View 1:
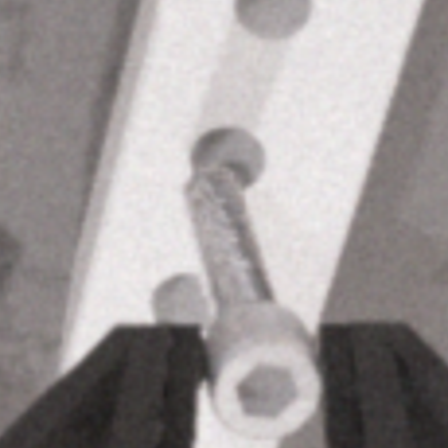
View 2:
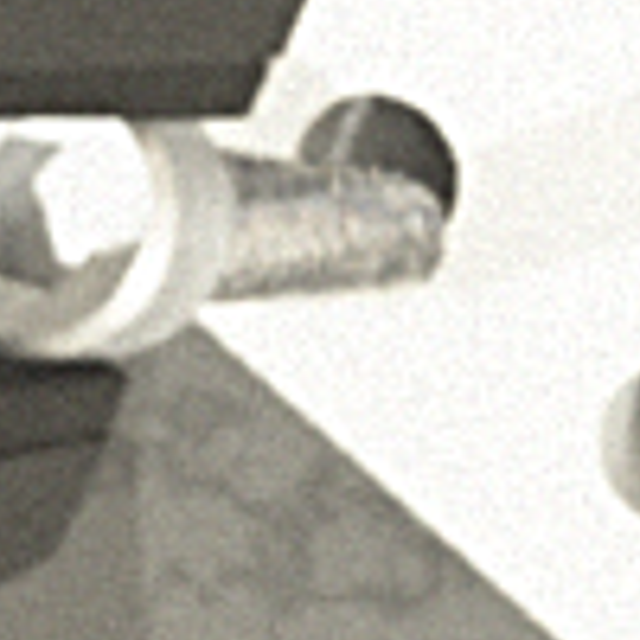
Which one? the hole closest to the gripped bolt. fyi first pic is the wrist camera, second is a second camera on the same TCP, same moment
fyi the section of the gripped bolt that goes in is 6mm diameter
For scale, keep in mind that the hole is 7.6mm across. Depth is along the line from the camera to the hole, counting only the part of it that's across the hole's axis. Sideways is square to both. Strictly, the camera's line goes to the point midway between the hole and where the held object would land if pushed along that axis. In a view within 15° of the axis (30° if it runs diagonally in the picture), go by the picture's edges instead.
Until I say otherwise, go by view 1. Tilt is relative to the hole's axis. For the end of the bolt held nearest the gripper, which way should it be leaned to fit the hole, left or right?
left
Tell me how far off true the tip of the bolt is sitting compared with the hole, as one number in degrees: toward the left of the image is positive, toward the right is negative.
8.2°
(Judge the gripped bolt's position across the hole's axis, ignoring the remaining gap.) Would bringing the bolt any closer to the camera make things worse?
No
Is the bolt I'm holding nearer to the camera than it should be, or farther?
It's farther than it should be.
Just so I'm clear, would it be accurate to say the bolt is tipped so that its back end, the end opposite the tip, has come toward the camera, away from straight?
Yes
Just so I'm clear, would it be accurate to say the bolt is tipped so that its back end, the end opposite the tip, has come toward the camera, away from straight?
Yes
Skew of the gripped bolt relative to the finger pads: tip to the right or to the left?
Left
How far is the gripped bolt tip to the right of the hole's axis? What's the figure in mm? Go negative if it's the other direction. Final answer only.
-1.6
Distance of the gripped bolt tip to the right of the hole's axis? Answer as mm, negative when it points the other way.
-1.6
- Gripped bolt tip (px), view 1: [210, 192]
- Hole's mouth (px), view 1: [228, 159]
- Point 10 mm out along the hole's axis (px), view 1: [226, 217]
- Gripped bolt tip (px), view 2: [383, 242]
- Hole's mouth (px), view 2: [376, 177]
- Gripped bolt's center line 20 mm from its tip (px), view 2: [210, 226]
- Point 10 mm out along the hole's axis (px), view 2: [306, 213]
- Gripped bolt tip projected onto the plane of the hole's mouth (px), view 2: [400, 232]
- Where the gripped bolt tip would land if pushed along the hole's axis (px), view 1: [211, 177]
